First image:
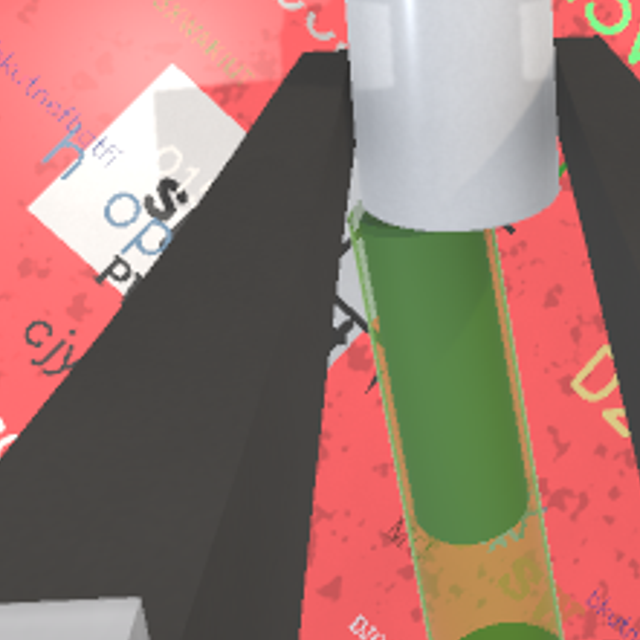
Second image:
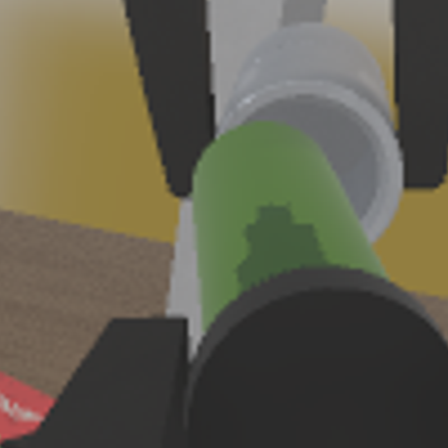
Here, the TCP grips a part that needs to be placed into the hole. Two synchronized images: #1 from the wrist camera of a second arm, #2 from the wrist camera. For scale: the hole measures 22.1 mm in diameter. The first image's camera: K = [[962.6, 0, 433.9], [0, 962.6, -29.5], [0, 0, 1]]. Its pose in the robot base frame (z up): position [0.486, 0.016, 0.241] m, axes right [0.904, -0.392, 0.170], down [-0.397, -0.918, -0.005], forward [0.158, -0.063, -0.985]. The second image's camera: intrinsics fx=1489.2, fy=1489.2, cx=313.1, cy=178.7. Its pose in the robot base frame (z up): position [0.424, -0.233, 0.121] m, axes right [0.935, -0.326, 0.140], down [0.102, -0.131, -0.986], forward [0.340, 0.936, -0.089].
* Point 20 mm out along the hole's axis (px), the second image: [303, 210]
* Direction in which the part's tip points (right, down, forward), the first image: [-0.17, -0.98, -0.15]
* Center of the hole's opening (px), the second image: [305, 177]
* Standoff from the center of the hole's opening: 1.4 mm
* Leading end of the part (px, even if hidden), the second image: [263, 190]
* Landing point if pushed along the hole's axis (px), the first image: [416, 190]
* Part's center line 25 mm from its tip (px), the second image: [275, 233]
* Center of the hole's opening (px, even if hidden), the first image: [459, 191]
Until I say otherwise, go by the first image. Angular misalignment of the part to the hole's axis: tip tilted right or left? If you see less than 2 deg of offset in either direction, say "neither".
Left
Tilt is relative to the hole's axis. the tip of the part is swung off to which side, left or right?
left
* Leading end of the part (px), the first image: [417, 199]
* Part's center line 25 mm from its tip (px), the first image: [444, 353]
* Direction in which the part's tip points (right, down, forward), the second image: [-0.10, -0.22, 0.97]
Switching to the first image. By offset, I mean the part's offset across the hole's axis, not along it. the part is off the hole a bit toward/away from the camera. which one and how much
away, 1.5 mm
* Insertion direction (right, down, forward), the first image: [-0.06, -0.99, -0.15]
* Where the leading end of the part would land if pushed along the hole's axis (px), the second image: [263, 187]
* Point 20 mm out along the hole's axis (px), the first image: [466, 318]
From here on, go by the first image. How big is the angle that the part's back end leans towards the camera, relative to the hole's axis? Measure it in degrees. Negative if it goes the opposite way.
0
